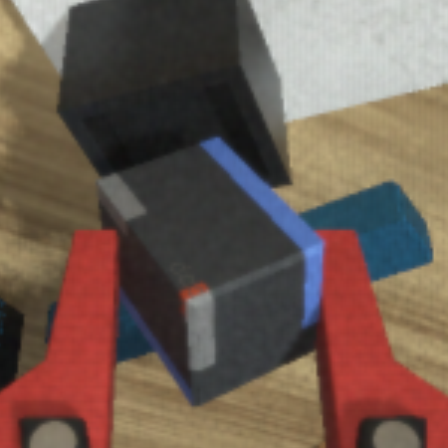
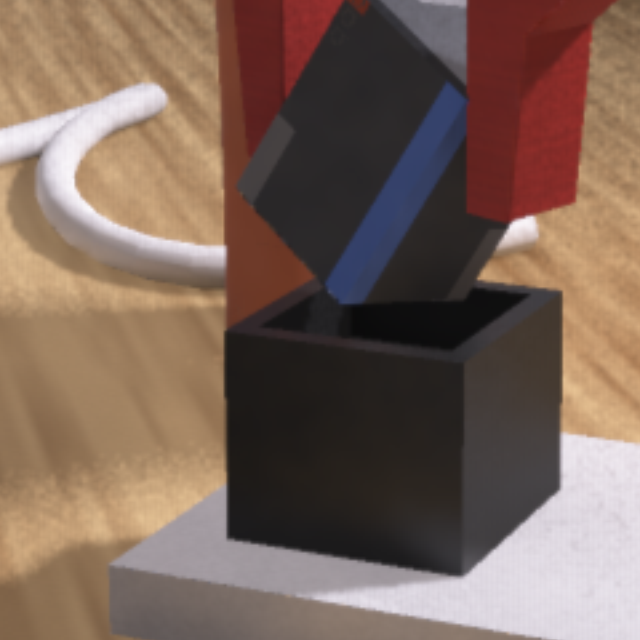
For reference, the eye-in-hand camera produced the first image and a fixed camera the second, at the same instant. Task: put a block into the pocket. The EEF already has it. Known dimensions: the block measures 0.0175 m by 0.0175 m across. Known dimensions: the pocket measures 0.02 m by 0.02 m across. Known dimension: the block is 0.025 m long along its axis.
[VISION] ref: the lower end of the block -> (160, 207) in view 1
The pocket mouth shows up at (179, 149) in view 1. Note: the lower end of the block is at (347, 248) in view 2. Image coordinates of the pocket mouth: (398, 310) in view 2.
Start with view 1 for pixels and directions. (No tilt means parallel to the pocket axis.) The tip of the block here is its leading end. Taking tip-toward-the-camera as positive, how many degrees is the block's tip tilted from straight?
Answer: -14 degrees
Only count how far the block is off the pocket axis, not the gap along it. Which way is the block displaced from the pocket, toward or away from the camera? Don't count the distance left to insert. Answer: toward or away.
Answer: away
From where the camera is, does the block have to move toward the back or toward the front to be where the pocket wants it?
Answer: front
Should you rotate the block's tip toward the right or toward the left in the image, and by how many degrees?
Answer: Toward the right, 28°
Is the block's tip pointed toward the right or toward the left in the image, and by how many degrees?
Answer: Toward the left, 28°
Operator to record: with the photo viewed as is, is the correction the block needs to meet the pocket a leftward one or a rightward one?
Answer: Rightward
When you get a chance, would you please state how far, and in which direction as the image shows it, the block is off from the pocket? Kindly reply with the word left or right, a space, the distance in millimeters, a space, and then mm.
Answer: left 2.5 mm
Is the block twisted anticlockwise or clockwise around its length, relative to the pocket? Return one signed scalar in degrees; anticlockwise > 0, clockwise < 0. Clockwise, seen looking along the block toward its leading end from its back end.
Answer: -20
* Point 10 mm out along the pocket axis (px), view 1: (179, 208)
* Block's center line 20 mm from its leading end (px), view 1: (238, 302)
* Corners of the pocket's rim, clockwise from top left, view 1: (81, 119), (227, 81), (271, 177), (138, 207)
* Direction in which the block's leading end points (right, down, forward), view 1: [-0.47, -0.49, 0.74]
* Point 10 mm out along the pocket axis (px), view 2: (397, 210)
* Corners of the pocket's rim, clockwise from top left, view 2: (257, 326), (350, 271), (532, 294), (450, 352)
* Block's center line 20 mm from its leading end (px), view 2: (448, 82)
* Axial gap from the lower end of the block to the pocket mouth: 6.6 mm
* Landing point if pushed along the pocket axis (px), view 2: (348, 314)
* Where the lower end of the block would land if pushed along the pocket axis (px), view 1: (161, 169)
